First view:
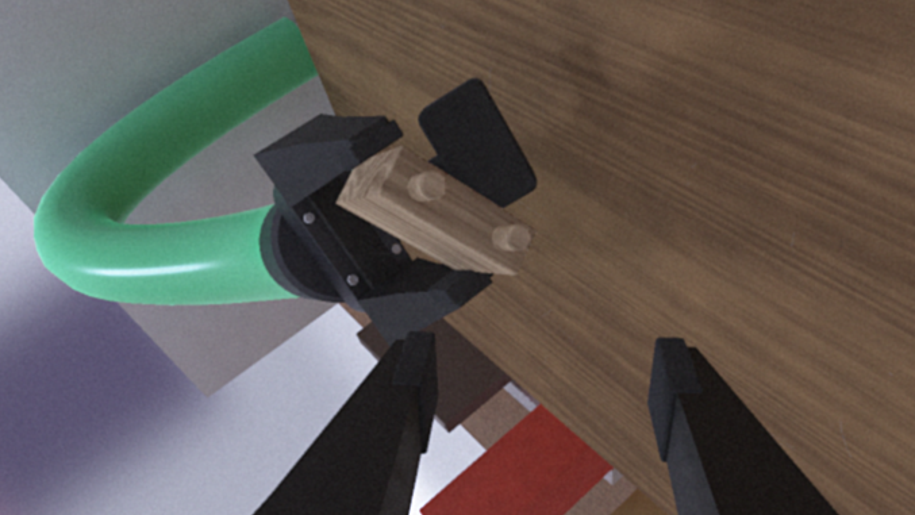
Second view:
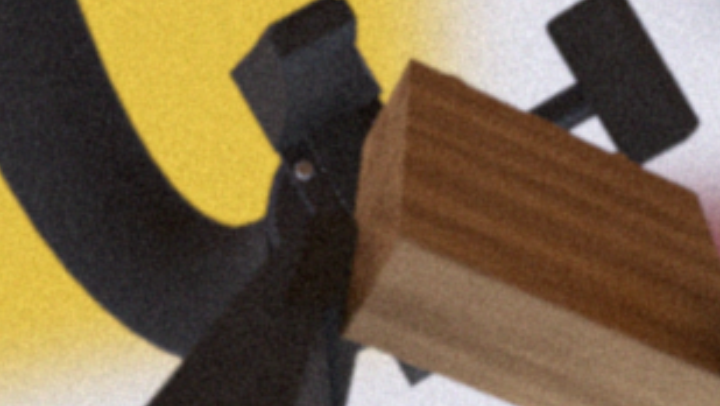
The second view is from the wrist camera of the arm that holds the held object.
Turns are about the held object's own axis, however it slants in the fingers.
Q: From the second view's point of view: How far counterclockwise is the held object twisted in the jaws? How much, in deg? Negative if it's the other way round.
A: -28
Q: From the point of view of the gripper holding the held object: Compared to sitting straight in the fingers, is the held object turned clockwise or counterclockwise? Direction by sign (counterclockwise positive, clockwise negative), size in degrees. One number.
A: -28
